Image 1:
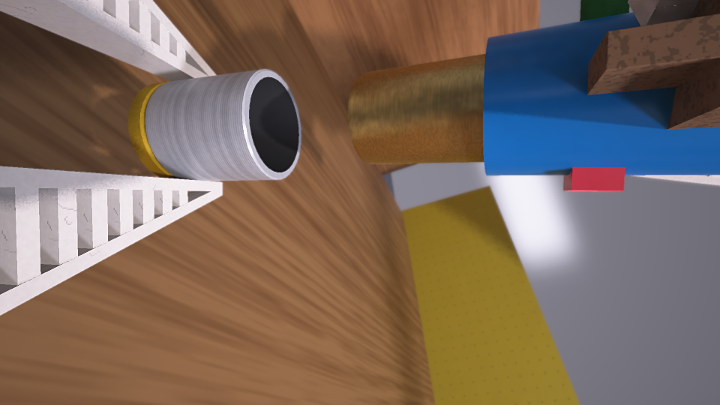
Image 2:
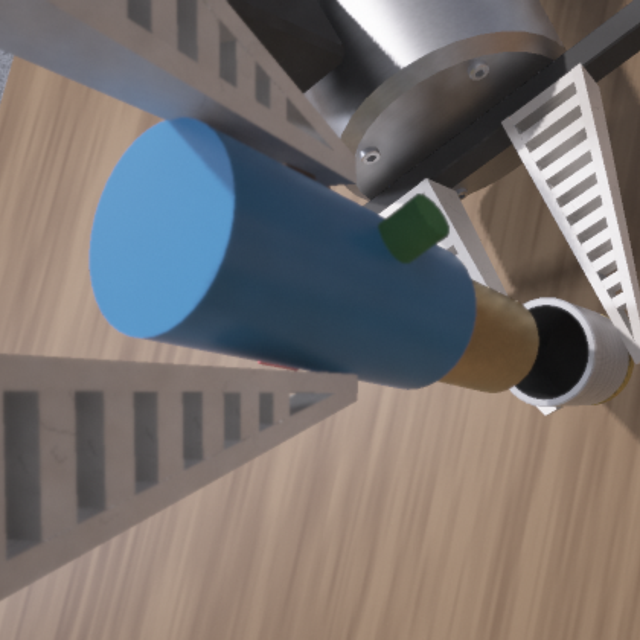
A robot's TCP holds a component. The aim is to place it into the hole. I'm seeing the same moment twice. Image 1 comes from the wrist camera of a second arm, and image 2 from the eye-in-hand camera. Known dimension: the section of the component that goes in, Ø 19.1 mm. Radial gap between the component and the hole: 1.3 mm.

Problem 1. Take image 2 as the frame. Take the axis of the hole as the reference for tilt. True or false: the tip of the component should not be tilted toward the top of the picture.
False

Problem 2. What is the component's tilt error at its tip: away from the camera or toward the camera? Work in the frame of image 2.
The tip is off by 7° toward the camera.

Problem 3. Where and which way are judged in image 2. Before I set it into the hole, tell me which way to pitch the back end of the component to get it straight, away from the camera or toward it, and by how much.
Toward the camera by 7°
